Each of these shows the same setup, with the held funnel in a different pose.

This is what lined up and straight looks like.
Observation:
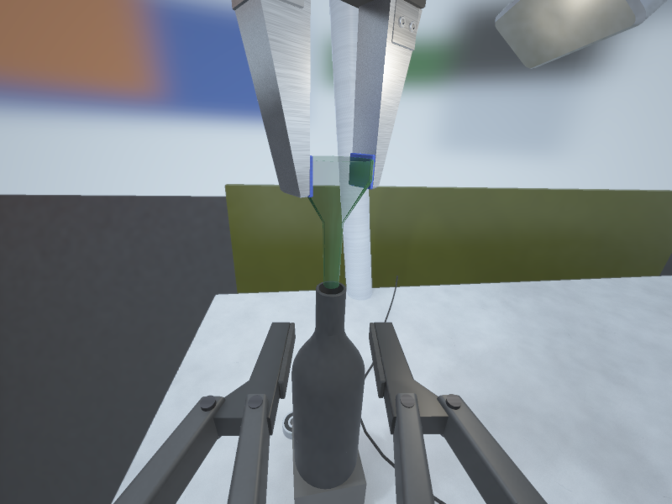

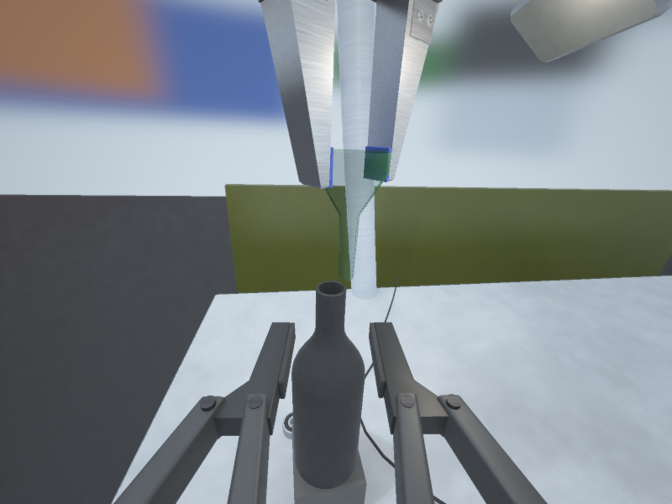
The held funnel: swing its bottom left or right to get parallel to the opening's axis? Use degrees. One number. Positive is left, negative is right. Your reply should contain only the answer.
0
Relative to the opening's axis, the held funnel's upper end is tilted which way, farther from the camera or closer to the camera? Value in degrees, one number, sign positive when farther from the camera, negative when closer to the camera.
0
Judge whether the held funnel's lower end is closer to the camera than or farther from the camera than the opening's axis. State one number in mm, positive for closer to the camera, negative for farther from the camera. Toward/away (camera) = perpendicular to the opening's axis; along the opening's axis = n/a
-4
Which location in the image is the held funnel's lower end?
(345, 277)
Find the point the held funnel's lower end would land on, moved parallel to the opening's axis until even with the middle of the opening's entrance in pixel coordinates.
(345, 285)
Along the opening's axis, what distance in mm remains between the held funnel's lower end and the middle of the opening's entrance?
6 mm

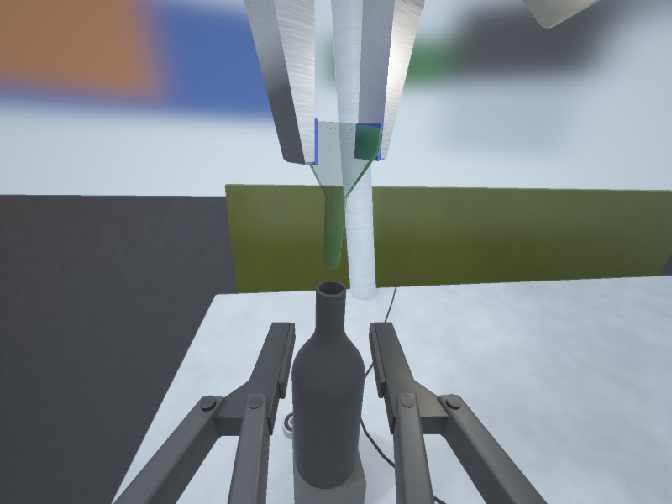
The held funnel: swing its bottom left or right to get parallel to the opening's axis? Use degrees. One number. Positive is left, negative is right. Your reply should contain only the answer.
-2
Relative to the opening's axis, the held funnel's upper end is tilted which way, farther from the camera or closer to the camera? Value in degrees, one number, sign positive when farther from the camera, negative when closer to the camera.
2
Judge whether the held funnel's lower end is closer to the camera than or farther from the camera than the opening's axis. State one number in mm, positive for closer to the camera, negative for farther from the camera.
4
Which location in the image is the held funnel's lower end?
(331, 265)
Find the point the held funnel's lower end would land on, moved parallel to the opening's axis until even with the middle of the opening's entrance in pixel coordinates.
(330, 291)
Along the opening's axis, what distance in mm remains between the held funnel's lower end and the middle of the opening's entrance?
17 mm
